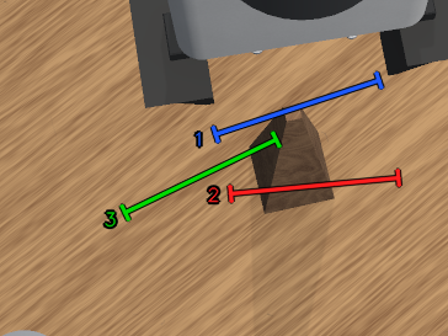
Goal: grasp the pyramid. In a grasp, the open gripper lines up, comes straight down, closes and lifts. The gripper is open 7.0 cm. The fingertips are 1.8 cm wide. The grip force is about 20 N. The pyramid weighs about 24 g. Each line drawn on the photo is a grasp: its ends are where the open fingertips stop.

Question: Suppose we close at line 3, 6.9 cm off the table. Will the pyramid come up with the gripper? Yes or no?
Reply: No
